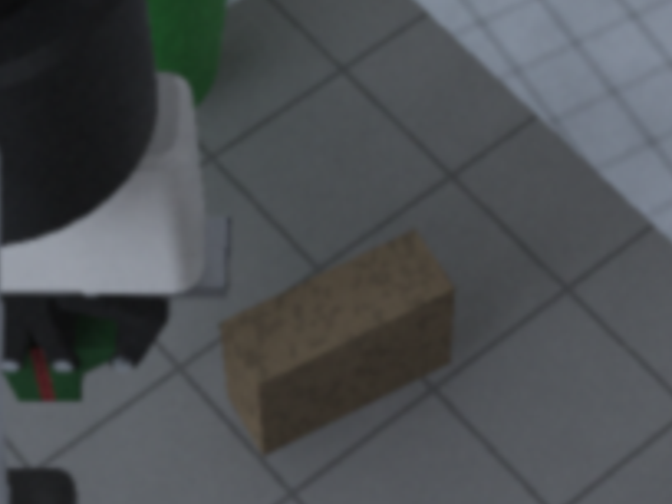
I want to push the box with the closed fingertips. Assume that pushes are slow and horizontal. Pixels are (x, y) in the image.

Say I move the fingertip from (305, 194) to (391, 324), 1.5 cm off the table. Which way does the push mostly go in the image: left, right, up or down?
down

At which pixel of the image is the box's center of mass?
(338, 343)

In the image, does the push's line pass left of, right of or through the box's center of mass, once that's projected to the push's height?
Right of it

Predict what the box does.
It slides, and turns clockwise by about 30° (seen from above).
